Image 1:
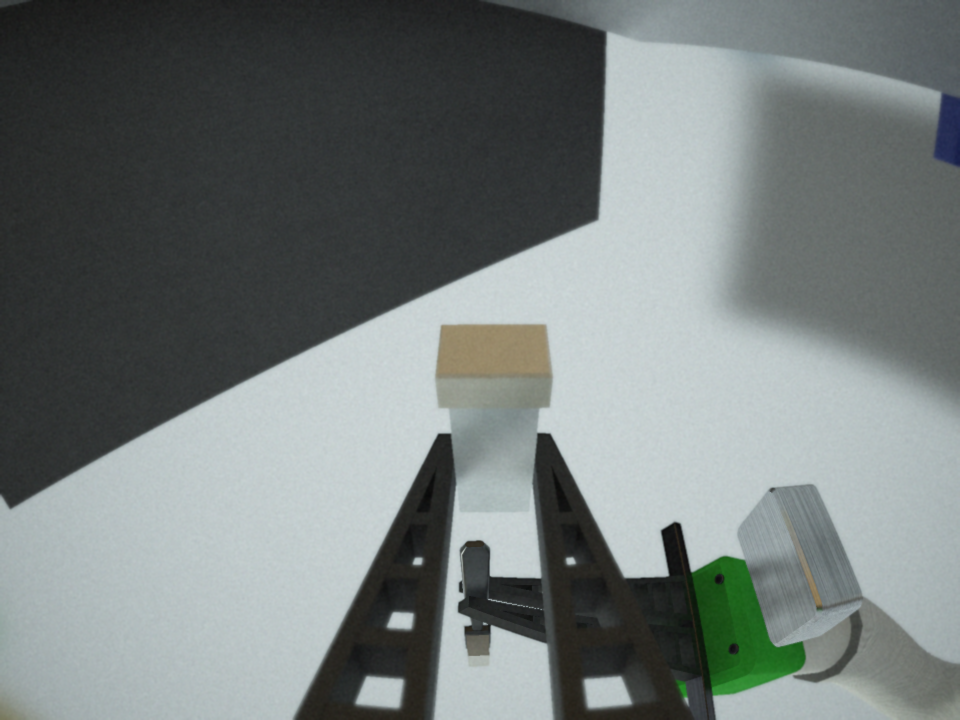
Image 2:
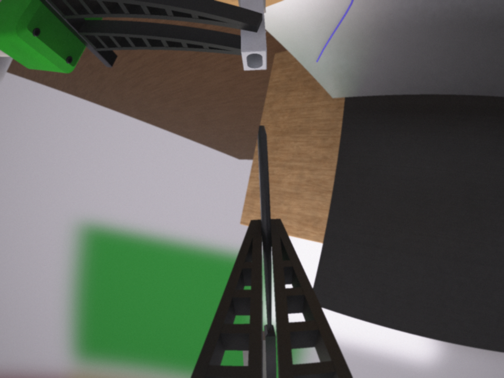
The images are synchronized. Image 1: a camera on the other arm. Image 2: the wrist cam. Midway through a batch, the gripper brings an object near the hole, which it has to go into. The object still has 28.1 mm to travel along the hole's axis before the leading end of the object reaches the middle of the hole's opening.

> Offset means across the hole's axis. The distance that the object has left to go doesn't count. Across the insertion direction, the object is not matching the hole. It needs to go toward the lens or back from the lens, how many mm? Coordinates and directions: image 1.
Toward the lens, 2 mm.
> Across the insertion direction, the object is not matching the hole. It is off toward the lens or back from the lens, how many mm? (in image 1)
Back from the lens, 2 mm.
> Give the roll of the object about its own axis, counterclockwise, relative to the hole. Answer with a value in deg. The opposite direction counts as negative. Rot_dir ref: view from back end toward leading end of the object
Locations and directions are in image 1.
-3
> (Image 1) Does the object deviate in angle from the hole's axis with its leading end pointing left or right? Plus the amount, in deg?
right, 1°
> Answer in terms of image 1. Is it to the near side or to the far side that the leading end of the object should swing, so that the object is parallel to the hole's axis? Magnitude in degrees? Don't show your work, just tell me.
0°
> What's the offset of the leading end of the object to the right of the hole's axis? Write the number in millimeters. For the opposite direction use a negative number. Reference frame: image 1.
-5
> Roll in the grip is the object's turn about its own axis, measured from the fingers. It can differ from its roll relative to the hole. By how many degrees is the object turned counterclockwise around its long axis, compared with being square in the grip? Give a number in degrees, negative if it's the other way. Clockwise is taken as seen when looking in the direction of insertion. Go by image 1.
-3
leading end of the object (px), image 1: (474, 543)
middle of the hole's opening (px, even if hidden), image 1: (494, 494)
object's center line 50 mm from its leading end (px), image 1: (476, 604)
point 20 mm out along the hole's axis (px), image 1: (494, 535)
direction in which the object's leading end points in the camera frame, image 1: [0.00, -0.72, -0.69]
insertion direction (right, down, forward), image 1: [-0.02, -0.73, -0.68]
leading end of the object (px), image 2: (261, 127)
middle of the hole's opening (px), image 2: (254, 61)
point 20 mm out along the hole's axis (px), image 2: (256, 103)
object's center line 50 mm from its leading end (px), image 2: (267, 254)
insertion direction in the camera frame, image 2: [-0.03, -0.99, 0.11]
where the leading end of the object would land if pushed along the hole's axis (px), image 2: (258, 67)
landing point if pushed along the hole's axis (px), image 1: (470, 488)
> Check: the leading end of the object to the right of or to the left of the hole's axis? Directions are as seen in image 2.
right
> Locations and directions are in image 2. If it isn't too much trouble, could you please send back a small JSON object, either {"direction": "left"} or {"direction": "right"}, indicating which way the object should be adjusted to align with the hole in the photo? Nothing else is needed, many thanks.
{"direction": "left"}
